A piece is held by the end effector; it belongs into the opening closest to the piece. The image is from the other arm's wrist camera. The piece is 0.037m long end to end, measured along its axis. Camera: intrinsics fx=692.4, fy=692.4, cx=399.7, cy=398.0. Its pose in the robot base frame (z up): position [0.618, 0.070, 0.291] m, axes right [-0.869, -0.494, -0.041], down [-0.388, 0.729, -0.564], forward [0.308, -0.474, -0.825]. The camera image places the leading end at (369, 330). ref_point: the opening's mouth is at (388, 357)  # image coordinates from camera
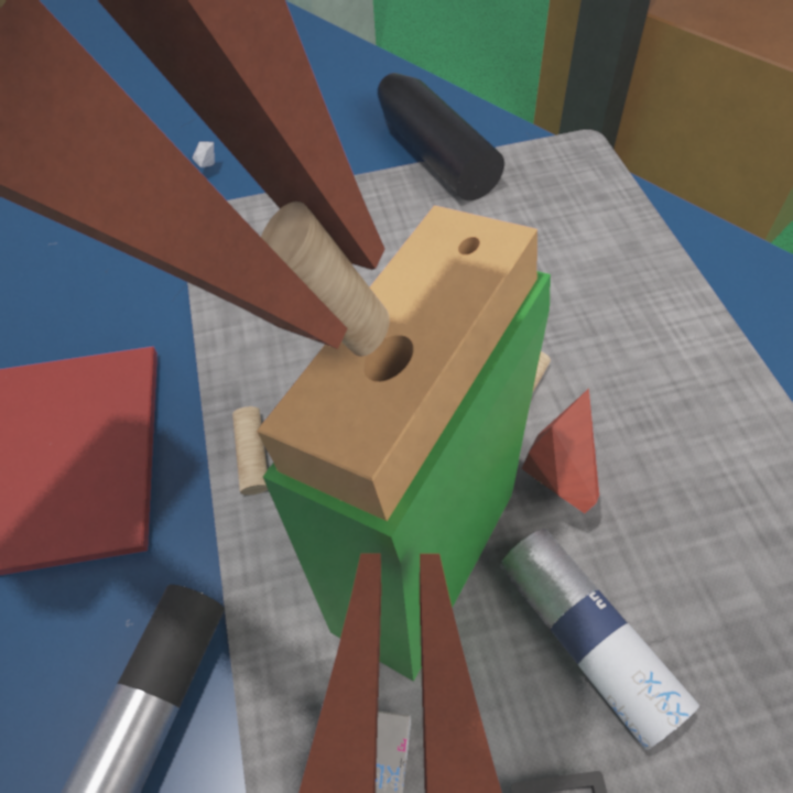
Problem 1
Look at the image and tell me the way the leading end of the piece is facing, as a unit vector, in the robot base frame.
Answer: [-0.09, -0.37, -0.92]

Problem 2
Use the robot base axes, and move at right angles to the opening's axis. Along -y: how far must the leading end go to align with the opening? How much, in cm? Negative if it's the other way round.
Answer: 0.0

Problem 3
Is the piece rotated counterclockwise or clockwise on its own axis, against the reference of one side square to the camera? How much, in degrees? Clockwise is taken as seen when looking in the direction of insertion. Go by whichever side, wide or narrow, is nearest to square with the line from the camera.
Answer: 26 deg counterclockwise

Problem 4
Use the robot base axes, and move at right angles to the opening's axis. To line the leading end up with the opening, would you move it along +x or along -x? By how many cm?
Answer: 0.3 cm -x

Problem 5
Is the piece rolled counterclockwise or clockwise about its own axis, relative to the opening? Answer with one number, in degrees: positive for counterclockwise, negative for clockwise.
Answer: 0

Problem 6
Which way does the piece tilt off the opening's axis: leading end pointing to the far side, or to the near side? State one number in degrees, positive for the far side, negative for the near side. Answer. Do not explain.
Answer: 17

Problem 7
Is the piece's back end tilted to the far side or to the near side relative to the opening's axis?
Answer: near side

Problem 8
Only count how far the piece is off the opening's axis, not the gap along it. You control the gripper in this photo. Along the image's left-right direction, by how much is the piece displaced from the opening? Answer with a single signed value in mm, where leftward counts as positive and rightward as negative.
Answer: +2 mm

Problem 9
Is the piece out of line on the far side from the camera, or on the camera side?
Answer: On the far side from the camera, 2 mm.

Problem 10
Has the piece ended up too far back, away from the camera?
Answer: Yes

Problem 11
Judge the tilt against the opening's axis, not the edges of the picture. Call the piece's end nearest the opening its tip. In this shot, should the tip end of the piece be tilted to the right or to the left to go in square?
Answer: It should be tilted to the left.

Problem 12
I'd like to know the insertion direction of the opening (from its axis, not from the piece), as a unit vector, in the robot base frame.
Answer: [-0.12, 0.00, -0.99]

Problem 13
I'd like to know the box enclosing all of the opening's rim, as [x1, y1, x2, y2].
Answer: [363, 335, 413, 381]

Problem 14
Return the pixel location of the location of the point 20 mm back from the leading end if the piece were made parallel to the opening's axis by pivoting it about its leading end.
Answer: (348, 250)

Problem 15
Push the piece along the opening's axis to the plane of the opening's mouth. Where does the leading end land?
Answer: (375, 353)
